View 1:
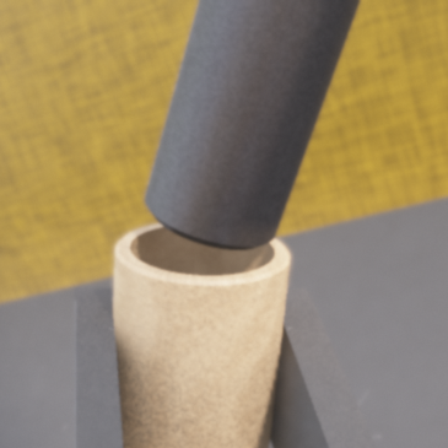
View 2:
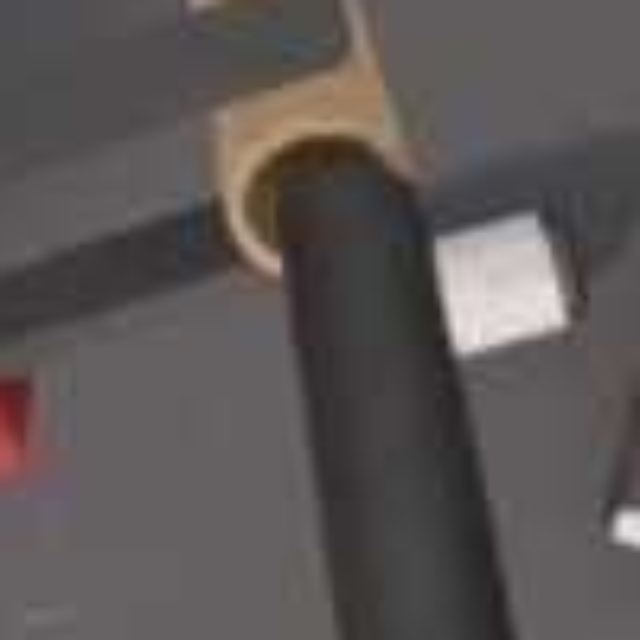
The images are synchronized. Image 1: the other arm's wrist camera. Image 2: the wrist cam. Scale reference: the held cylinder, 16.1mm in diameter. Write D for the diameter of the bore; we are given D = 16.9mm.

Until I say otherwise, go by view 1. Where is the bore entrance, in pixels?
[201, 248]
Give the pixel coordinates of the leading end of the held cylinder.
[207, 222]
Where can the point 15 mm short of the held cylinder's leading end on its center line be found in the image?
[246, 100]
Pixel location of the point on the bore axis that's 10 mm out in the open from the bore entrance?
[207, 164]
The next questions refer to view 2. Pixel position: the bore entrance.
[321, 202]
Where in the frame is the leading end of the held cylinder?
[349, 211]
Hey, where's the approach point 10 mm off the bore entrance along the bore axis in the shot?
[333, 250]
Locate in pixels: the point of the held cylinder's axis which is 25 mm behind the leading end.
[381, 383]
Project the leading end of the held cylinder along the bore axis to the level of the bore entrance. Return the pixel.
[346, 200]
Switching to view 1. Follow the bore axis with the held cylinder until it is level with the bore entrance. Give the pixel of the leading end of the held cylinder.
[206, 240]
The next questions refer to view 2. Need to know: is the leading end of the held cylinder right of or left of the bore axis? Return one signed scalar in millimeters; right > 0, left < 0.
2.7
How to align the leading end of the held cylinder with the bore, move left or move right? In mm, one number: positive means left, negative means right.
2.7
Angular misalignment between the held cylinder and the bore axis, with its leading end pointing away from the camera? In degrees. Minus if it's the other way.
-13
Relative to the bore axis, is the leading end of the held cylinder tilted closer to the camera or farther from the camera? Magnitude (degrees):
13° closer
